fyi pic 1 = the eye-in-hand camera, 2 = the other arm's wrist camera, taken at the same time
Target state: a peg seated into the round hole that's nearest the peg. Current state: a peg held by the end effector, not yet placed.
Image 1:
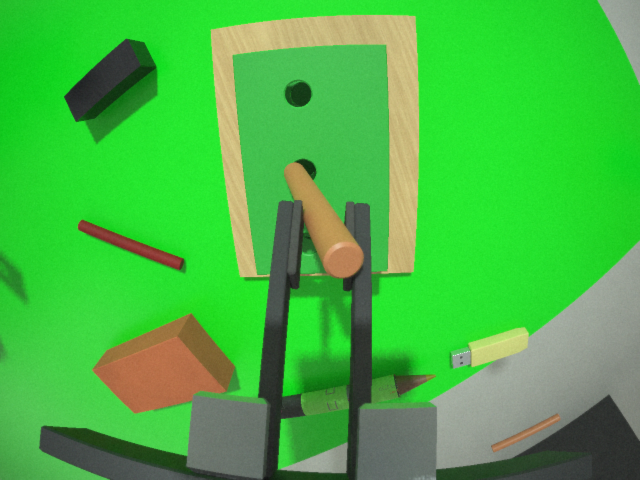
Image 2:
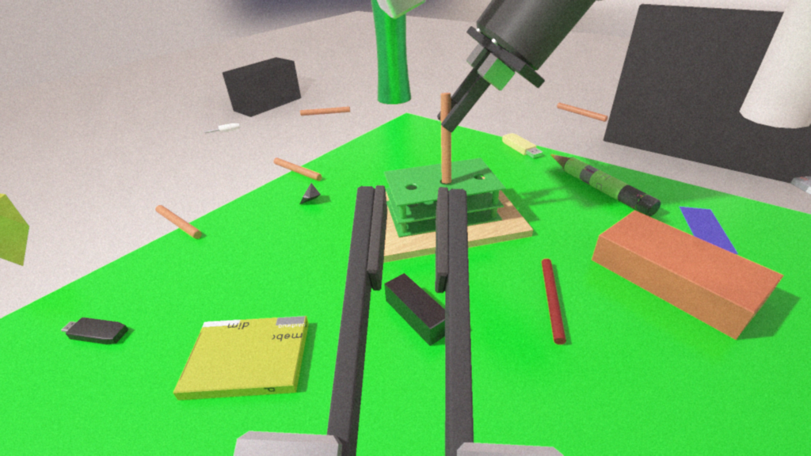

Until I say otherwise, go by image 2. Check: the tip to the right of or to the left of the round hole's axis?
Right

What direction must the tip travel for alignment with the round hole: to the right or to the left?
Left

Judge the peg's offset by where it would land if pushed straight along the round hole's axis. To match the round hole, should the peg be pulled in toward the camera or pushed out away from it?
Pushed out

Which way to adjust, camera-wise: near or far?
Far.

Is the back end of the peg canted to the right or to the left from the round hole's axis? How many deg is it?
2° left

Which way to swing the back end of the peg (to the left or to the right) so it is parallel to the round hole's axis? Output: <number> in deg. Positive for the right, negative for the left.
2

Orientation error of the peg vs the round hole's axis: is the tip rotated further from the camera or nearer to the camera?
Nearer

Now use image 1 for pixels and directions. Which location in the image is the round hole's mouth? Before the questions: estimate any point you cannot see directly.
x=303, y=172

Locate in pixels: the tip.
x=294, y=172

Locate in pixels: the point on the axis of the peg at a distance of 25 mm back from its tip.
x=305, y=193

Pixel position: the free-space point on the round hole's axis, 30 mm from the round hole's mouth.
x=293, y=195

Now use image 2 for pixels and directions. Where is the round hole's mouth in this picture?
x=445, y=181

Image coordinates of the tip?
x=446, y=182

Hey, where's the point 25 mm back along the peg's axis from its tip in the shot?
x=446, y=150

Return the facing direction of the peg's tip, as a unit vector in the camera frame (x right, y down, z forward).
[0.05, 0.92, 0.38]

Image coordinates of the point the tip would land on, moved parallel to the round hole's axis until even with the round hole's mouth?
x=446, y=183

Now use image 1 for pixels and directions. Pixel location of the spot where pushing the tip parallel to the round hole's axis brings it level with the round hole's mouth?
x=294, y=172

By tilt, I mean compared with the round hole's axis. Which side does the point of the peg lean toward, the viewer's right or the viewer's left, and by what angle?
The viewer's left, 14°

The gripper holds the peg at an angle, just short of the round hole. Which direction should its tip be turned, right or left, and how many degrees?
Right, 14 degrees
